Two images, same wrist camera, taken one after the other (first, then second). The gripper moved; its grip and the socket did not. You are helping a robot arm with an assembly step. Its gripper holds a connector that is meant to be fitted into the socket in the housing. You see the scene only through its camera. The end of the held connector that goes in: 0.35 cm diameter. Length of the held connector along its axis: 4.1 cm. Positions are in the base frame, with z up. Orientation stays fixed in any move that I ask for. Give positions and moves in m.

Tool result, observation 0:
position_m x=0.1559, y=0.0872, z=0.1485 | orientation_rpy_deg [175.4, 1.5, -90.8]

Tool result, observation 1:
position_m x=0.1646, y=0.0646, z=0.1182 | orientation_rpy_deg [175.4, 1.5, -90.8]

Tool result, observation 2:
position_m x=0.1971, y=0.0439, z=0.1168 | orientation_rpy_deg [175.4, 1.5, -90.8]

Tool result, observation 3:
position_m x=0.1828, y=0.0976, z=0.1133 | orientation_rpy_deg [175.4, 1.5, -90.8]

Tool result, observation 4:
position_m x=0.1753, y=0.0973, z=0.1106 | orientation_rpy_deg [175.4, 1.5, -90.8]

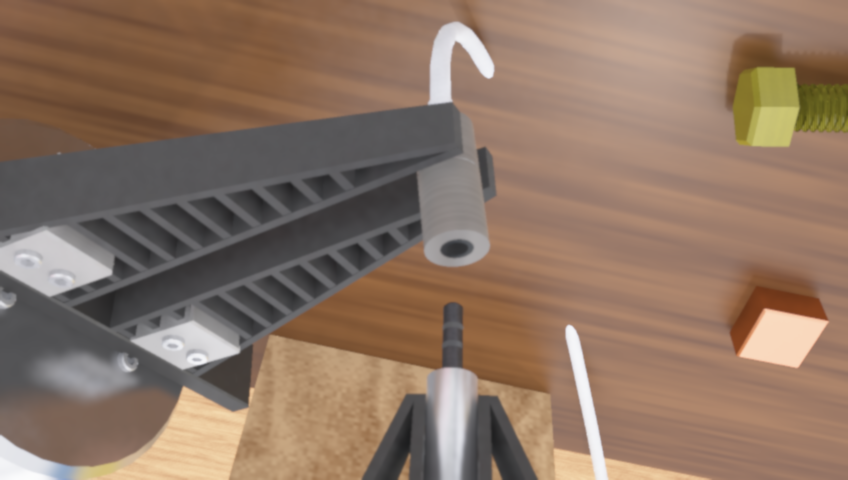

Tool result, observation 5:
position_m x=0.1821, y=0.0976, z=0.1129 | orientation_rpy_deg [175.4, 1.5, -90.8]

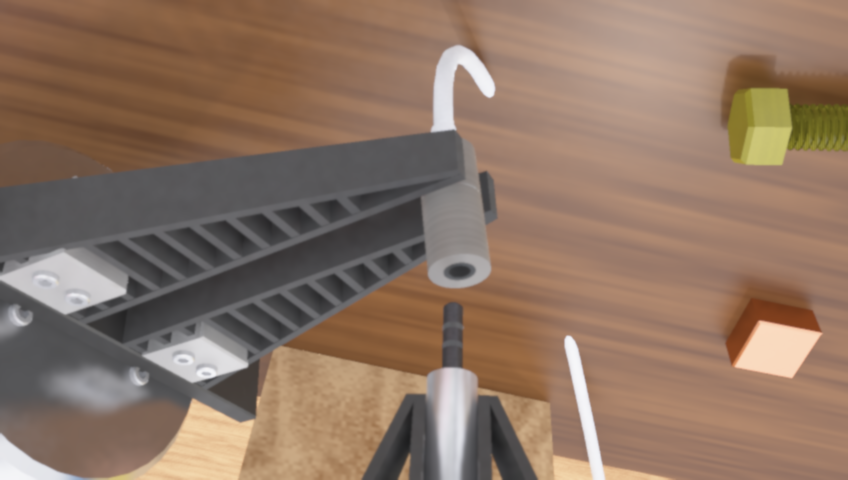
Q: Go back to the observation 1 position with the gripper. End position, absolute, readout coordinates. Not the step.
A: x=0.1646, y=0.0646, z=0.1182
